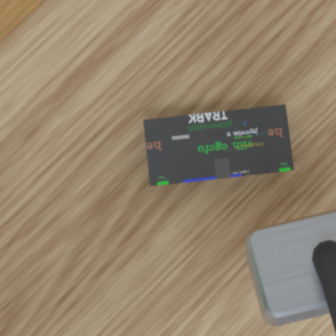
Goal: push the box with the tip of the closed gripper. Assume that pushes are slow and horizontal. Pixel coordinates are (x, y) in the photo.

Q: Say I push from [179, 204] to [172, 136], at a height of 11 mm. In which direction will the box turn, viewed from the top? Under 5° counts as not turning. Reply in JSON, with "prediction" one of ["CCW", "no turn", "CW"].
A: {"prediction": "CW"}

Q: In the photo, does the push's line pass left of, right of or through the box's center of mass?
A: Left of it

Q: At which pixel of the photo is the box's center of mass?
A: [217, 146]

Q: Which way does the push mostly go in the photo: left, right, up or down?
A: up
